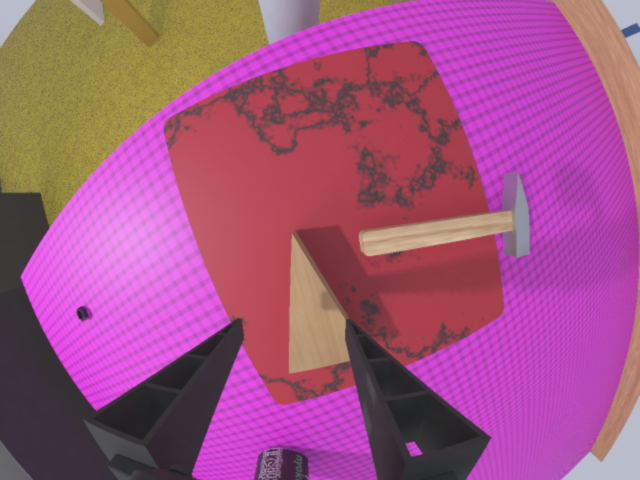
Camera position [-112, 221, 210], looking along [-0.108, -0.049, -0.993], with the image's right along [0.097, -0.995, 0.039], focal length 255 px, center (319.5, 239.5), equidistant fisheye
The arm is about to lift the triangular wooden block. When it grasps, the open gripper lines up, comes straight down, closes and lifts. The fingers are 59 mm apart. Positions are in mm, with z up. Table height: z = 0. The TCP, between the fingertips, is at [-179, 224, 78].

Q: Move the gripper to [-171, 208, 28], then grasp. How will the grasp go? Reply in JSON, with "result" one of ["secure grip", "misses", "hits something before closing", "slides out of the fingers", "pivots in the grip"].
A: {"result": "secure grip"}

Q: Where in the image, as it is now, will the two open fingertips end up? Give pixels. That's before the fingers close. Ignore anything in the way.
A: [280, 292] and [359, 291]
